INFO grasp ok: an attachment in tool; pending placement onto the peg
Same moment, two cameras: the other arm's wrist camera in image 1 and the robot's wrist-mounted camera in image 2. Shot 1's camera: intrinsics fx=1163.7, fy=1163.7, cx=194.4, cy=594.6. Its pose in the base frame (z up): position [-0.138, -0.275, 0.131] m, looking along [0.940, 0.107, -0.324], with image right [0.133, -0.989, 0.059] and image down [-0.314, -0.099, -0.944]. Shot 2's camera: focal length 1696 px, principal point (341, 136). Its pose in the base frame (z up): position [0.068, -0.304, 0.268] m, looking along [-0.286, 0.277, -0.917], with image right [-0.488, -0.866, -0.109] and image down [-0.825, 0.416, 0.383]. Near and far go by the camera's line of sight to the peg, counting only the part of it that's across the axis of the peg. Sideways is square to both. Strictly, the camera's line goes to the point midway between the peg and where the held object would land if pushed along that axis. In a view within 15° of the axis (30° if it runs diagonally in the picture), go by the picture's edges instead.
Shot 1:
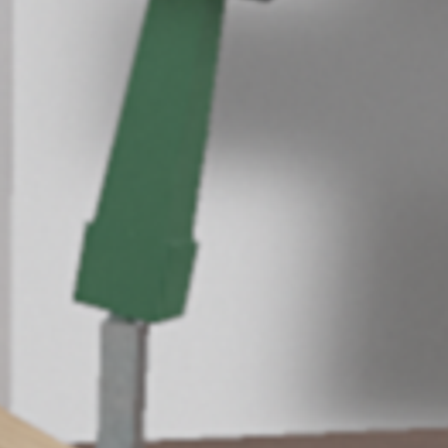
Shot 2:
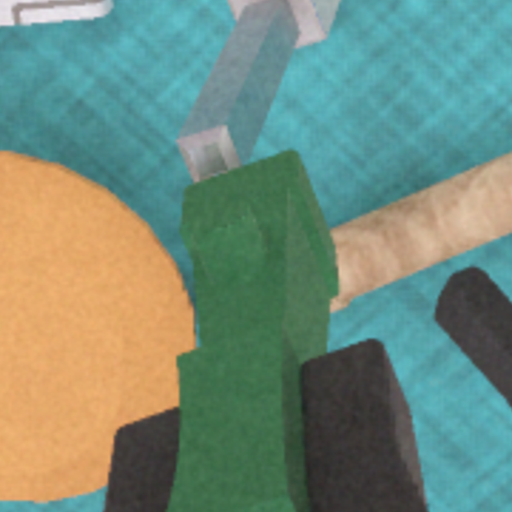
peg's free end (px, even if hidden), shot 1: (125, 313)
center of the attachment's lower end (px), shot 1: (129, 310)
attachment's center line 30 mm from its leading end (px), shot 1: (176, 65)
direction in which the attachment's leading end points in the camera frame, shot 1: [-0.21, 0.90, 0.37]
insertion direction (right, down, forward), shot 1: [-0.06, 0.94, 0.32]
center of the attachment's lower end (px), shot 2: (260, 219)
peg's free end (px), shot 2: (208, 160)
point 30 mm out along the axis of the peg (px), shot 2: (143, 302)
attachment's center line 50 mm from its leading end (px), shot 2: (263, 486)
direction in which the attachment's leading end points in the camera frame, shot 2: [-0.05, -0.34, 0.94]
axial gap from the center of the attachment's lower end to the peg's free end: 1.2 mm
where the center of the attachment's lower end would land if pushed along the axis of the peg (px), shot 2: (262, 214)
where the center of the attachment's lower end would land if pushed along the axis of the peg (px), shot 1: (128, 319)
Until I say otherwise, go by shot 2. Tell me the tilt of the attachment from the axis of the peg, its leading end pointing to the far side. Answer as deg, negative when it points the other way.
+5.8
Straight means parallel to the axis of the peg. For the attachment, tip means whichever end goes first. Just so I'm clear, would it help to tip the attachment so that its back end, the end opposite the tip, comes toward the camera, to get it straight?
No
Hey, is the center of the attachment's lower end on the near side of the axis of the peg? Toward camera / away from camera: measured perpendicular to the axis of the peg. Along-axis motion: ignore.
no
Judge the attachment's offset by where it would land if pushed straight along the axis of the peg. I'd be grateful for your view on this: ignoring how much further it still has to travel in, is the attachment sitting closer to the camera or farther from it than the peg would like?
farther
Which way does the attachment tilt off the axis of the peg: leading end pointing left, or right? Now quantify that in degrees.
left, 7.5°
